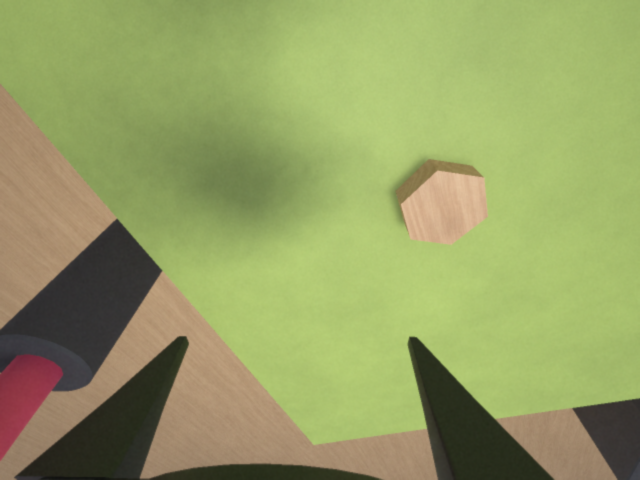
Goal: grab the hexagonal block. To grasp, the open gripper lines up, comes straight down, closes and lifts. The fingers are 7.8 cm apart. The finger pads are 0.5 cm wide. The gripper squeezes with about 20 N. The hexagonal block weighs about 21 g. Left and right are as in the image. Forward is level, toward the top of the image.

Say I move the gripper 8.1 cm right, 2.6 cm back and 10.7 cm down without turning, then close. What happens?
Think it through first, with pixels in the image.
Open fingertips: [371, 233] and [486, 232]
Their height above the table: 0.6 cm
Way in: clear.
The fingers overlap it by 1.1 cm from their tips.
They meet a corner or a slope.
That's too steep for friction to hold.
Answer: It slips out as the fingers close.

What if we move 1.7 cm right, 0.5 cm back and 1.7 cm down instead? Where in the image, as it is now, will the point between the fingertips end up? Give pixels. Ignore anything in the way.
[342, 313]

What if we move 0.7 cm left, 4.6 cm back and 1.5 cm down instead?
[289, 372]

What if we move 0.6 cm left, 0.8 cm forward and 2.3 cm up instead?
[269, 390]

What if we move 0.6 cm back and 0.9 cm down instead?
[299, 328]
